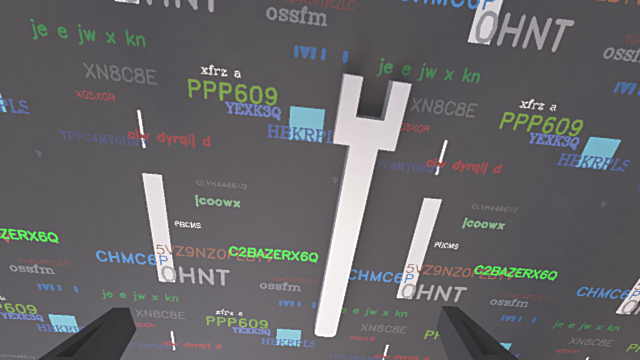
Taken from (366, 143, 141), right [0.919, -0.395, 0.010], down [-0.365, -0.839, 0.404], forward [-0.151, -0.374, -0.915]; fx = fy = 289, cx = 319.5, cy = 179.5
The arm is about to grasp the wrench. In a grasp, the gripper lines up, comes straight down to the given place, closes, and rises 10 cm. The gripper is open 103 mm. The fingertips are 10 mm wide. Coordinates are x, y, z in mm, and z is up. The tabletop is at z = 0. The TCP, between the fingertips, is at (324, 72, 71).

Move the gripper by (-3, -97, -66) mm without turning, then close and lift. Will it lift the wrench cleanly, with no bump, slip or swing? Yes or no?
Yes

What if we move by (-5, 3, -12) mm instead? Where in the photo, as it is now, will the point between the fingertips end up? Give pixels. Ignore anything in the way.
(272, 288)

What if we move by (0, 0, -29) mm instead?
(293, 261)

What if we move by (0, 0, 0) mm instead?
(287, 317)
